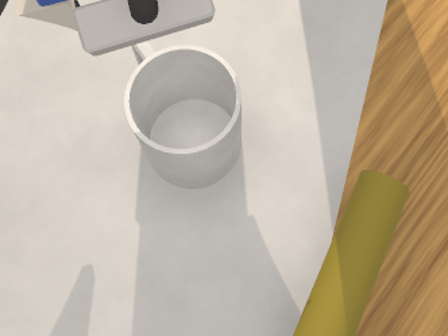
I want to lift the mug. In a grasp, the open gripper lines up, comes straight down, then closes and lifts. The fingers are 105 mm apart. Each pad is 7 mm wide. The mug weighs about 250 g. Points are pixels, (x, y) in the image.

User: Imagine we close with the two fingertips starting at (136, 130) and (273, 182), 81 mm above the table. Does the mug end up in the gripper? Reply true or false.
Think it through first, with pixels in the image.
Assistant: Way in: a finger hits the mug at (129, 123).
Answer: false
